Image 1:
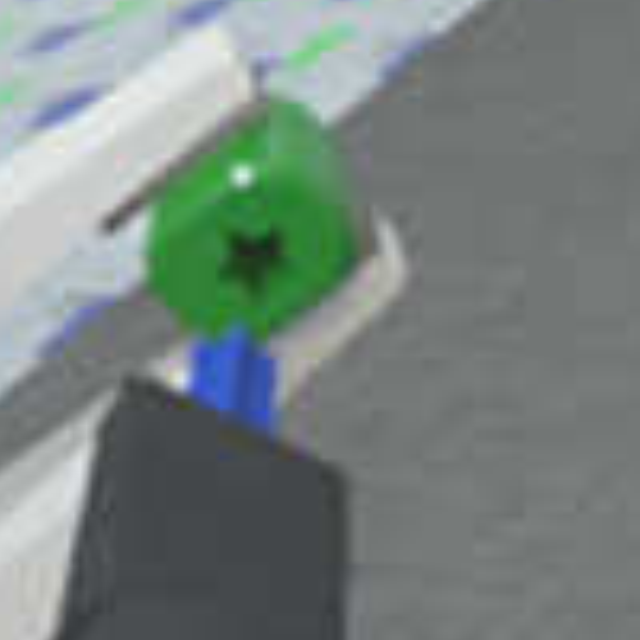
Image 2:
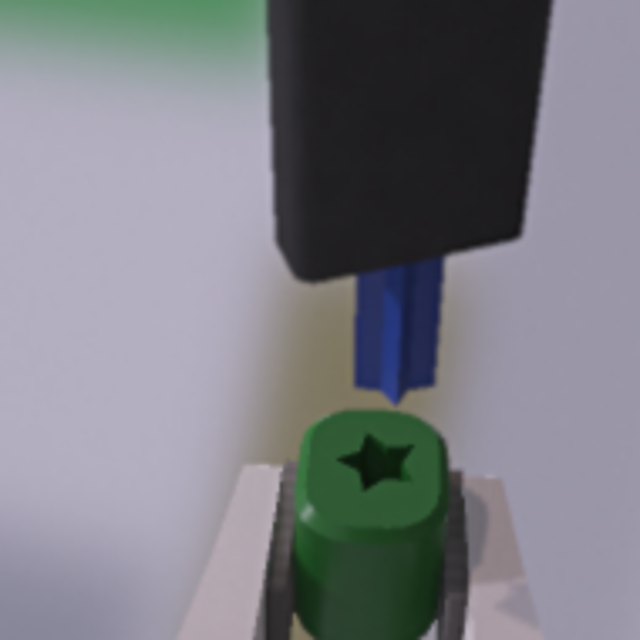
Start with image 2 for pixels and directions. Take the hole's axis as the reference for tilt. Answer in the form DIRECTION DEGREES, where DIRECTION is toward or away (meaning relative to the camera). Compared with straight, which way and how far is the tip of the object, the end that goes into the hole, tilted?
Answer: away 2

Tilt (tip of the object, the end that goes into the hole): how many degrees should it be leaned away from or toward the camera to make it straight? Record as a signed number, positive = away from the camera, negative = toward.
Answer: -2°

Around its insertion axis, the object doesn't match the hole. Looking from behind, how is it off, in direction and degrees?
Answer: Counter-clockwise by 23°

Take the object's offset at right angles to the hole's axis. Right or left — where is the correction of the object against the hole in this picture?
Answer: Left

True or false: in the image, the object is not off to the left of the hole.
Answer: True

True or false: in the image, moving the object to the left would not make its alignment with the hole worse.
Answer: True

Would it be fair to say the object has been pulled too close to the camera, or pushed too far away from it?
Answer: pulled
